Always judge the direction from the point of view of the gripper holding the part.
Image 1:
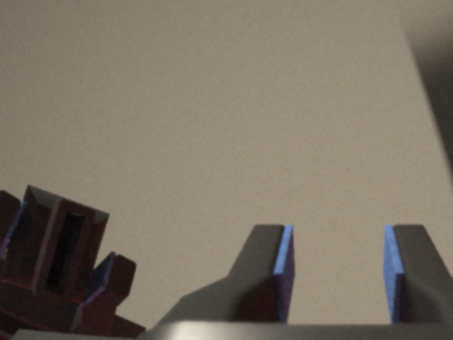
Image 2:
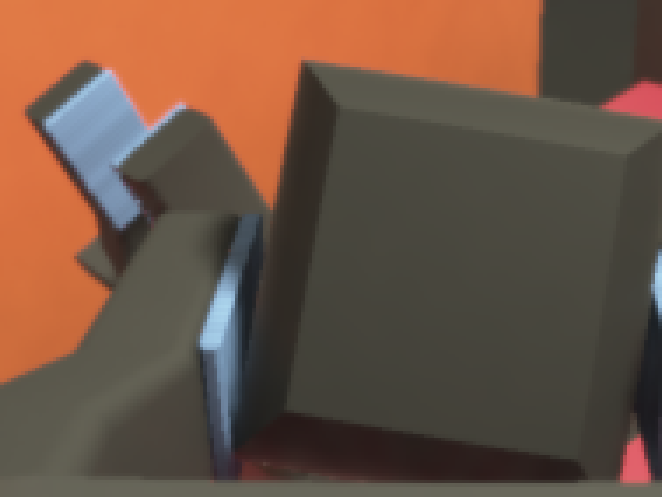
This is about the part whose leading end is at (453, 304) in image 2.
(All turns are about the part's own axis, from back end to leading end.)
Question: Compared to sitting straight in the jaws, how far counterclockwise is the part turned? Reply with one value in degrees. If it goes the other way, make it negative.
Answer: -10
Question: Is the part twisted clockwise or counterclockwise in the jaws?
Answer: clockwise
